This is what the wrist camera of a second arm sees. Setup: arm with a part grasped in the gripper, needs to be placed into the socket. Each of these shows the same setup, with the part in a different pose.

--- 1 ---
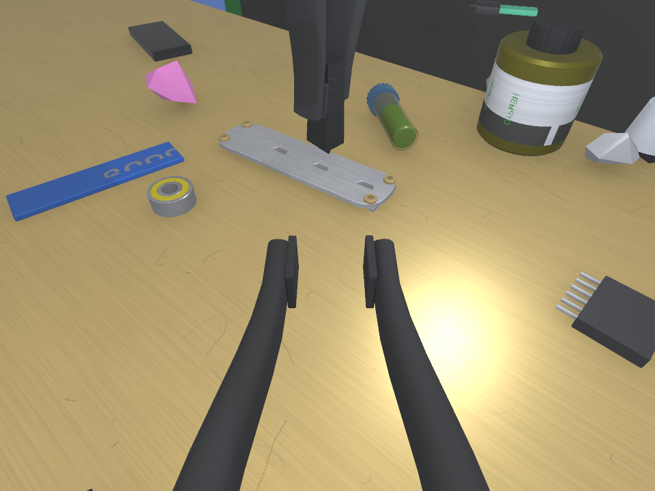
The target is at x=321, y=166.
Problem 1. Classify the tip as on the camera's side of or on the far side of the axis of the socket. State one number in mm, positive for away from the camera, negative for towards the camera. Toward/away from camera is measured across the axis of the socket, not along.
-2.1
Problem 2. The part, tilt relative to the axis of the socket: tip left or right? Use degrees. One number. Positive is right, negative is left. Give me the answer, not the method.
-1
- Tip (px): x=325, y=149
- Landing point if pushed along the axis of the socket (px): x=325, y=168

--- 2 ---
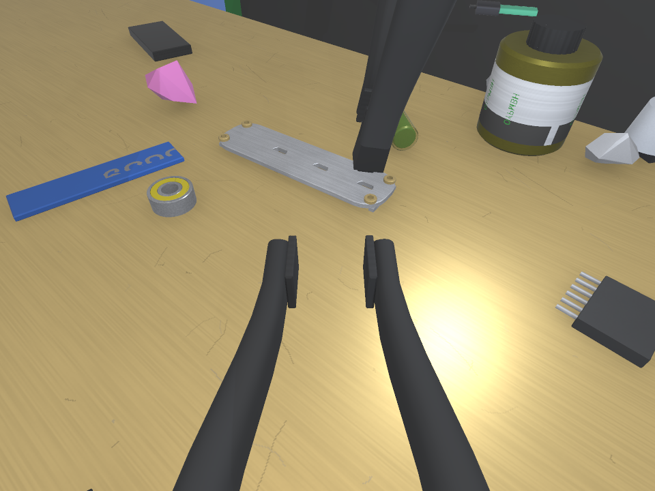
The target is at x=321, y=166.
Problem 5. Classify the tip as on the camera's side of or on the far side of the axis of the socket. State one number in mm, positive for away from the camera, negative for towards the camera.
-15.0
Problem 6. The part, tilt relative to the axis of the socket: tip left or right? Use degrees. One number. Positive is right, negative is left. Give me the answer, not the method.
-9
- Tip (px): x=365, y=170
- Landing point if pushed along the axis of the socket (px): x=364, y=183

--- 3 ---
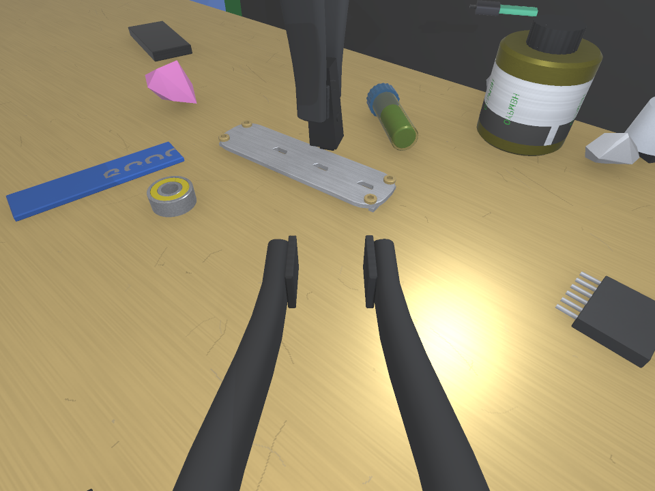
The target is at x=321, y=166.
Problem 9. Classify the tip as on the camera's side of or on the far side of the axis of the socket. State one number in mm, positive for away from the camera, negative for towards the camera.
4.9
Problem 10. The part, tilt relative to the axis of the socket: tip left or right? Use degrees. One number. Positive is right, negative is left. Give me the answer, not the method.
4
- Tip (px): x=327, y=148
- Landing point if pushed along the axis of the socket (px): x=327, y=161

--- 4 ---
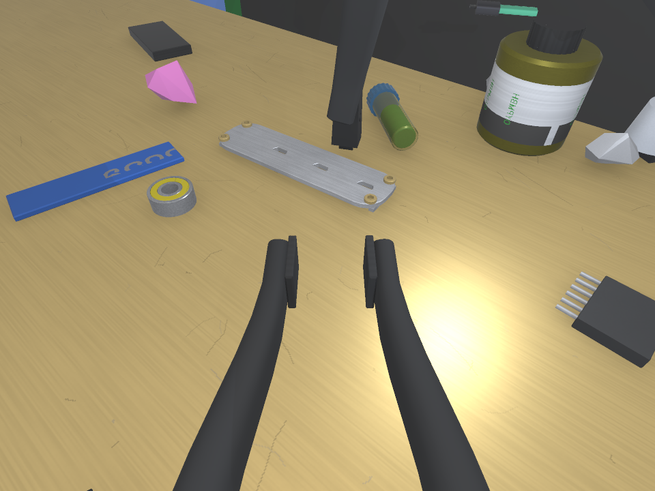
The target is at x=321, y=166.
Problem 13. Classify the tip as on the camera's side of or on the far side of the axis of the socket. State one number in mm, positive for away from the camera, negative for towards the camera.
19.5
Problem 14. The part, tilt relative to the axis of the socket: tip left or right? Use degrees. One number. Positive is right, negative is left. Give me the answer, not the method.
0
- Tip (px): x=346, y=148
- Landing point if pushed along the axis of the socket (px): x=346, y=148

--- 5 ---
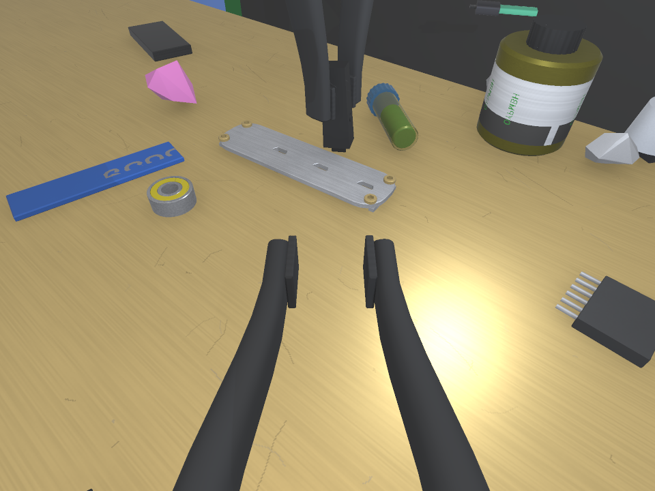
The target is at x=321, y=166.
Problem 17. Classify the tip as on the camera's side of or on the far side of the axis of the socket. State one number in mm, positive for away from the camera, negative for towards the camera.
14.5
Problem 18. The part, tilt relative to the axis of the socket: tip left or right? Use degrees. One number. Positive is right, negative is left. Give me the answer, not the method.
4
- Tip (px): x=339, y=150
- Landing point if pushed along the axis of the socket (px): x=339, y=152

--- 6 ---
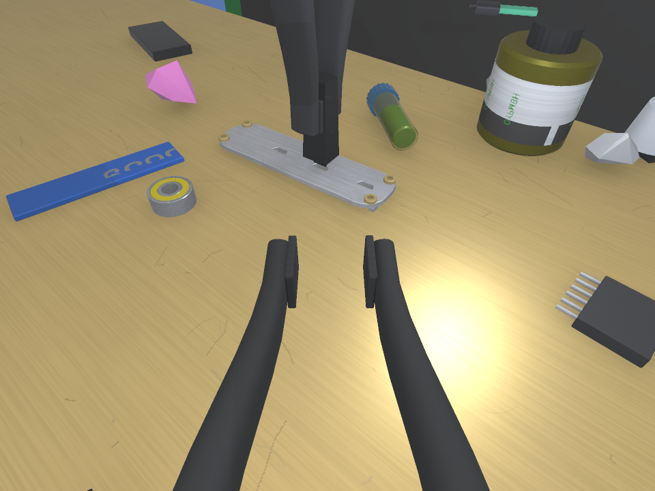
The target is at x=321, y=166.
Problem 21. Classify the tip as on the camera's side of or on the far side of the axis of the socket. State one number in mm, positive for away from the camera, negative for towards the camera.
0.0
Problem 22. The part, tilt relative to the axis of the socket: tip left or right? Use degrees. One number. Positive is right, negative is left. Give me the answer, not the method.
0
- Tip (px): x=321, y=163
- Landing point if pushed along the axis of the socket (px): x=321, y=166

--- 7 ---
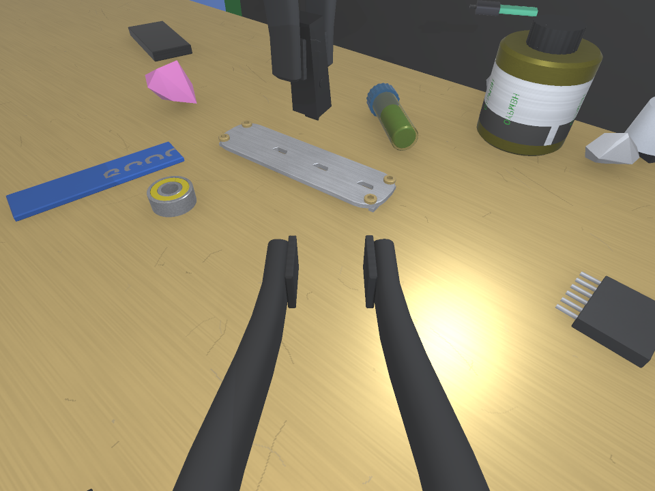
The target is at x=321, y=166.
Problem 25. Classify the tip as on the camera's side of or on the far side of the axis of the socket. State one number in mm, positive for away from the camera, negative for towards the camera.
3.4
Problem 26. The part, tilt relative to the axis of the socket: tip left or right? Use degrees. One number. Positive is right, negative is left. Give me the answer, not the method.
3
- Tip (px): x=312, y=117
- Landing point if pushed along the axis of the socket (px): x=313, y=163

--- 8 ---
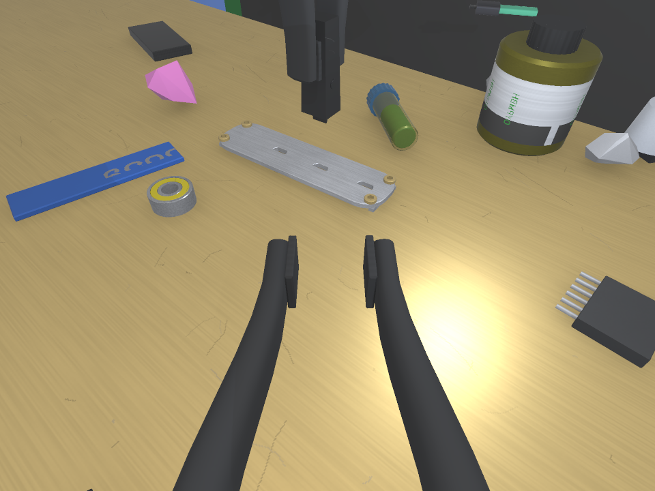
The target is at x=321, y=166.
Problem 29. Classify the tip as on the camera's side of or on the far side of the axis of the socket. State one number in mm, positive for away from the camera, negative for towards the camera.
0.0
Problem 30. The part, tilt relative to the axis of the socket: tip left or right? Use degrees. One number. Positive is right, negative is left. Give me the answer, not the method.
0
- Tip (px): x=320, y=120
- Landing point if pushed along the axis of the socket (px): x=321, y=166
